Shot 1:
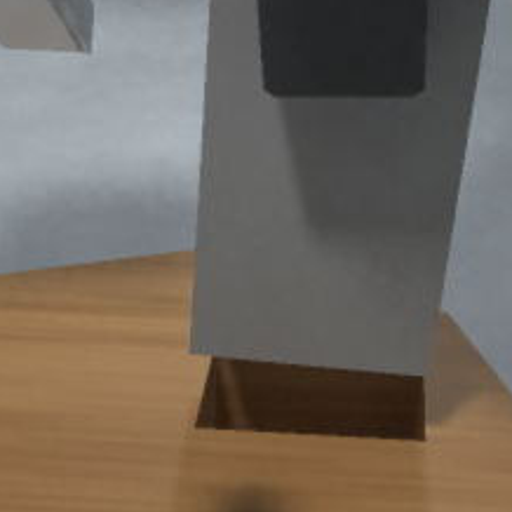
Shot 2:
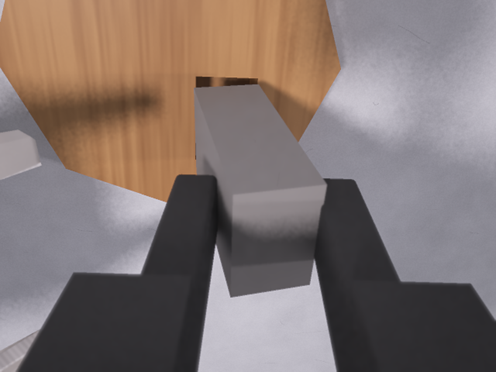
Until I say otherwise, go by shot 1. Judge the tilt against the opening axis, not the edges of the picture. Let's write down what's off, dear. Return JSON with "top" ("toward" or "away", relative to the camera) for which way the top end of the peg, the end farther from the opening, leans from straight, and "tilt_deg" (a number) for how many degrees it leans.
{"top": "away", "tilt_deg": 7.5}
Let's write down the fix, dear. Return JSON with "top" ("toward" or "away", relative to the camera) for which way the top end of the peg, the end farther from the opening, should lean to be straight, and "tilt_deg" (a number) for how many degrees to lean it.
{"top": "toward", "tilt_deg": 7.5}
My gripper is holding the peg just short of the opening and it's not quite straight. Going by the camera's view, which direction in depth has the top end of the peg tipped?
Away from the camera
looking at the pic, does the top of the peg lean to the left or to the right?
right
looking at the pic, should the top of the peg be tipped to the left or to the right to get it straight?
left
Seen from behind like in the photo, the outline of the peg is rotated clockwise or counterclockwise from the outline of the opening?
counterclockwise
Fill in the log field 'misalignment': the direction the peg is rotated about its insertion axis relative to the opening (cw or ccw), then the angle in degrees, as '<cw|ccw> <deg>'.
ccw 2.2
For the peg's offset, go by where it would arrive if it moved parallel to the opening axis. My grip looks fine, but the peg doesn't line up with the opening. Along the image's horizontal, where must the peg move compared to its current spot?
To the right of it.
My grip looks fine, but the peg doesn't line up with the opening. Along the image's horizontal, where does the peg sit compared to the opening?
To the left of it.
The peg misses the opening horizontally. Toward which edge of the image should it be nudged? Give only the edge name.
right
